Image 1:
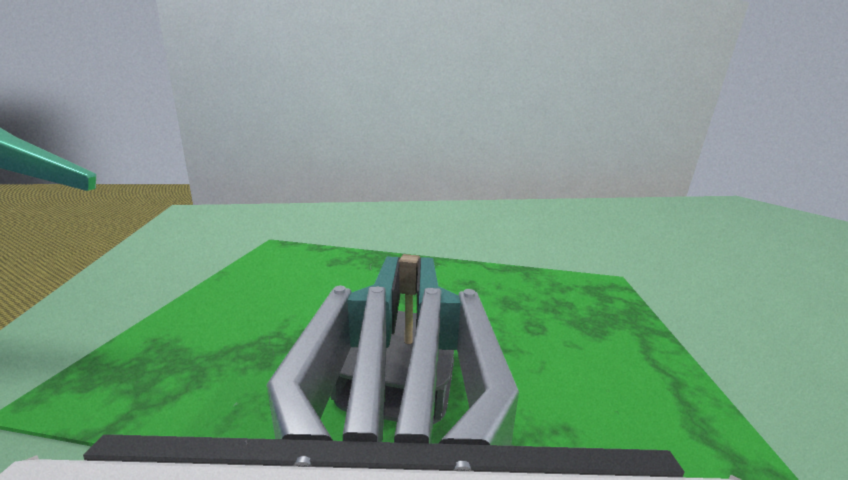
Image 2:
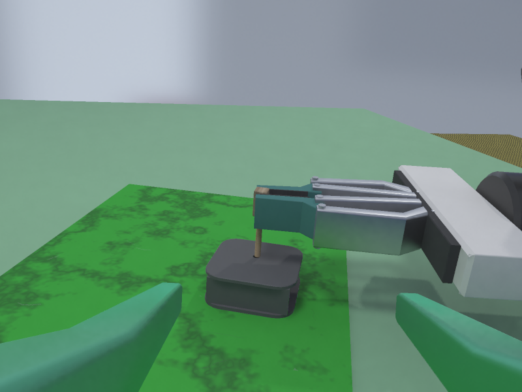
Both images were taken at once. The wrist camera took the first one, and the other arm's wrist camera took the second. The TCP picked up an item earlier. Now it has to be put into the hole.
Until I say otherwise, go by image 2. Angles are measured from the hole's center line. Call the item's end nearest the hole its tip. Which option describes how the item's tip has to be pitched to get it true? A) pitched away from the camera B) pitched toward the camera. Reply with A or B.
B

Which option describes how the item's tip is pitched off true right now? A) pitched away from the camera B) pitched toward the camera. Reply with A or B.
A
